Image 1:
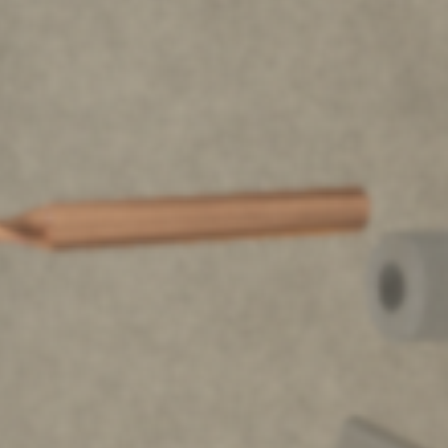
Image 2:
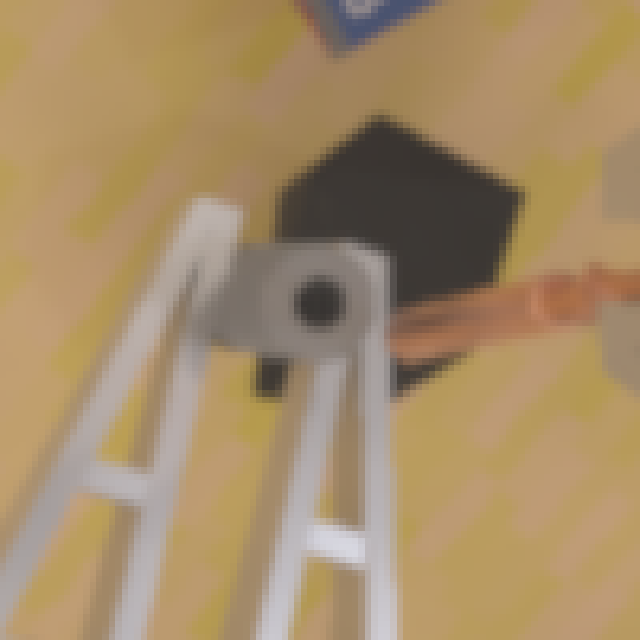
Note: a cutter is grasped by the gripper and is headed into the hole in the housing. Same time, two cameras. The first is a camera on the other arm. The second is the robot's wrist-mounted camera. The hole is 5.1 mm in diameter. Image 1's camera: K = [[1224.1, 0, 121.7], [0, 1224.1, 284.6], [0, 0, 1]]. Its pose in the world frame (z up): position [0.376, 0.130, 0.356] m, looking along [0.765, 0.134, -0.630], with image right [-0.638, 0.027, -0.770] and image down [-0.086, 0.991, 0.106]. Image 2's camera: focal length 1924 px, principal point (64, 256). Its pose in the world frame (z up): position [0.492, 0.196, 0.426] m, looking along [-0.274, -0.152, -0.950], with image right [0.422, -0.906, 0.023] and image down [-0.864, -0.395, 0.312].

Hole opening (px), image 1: (391, 287)
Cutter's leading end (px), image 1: (363, 209)
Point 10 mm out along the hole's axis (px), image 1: (298, 288)
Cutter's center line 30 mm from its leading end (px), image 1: (54, 227)
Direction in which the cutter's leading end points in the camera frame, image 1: [0.98, -0.07, 0.20]
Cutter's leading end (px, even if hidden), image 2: (407, 336)
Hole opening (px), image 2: (320, 303)
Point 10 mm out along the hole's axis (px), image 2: (361, 306)
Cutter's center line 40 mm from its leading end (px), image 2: (621, 287)
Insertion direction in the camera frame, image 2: [-0.22, 0.00, 0.97]
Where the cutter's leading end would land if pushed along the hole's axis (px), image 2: (392, 334)
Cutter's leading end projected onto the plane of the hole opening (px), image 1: (394, 209)

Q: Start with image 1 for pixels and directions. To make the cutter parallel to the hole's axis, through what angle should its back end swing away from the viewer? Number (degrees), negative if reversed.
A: -7

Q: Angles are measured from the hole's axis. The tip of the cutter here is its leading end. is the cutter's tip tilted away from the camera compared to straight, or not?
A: no

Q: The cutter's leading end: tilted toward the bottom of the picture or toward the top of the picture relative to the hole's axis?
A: Up
